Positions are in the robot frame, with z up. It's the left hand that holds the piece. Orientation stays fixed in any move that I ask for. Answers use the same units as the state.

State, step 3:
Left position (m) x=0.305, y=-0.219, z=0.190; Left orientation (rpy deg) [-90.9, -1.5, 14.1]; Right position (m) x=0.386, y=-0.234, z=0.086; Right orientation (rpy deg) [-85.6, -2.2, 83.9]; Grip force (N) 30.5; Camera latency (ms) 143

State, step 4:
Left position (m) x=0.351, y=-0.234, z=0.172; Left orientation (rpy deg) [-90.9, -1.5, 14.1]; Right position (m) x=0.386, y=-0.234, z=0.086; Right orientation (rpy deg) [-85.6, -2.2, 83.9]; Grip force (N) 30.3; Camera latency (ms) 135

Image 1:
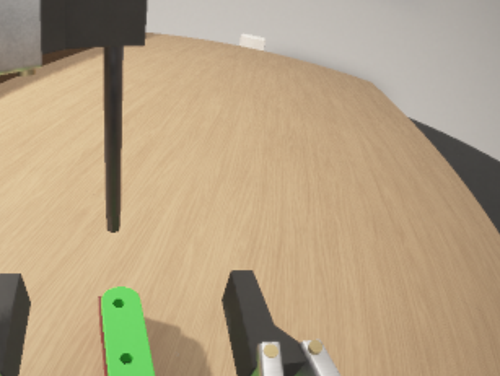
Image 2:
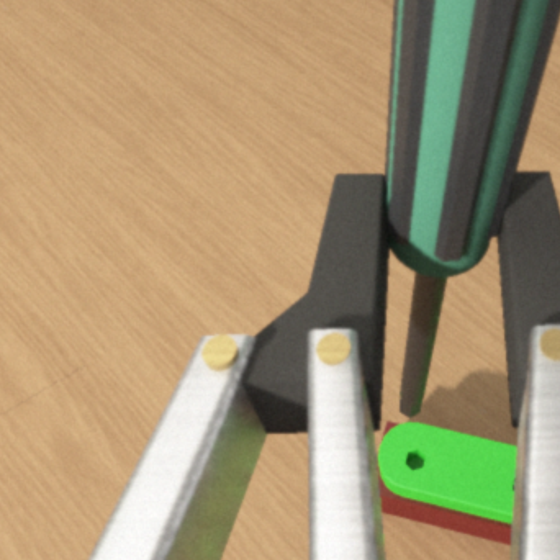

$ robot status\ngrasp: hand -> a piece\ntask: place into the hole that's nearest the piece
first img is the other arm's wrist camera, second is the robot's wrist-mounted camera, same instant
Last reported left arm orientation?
[-90.9, -1.5, 14.1]

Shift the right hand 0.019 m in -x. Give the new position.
x=0.367, y=-0.234, z=0.086
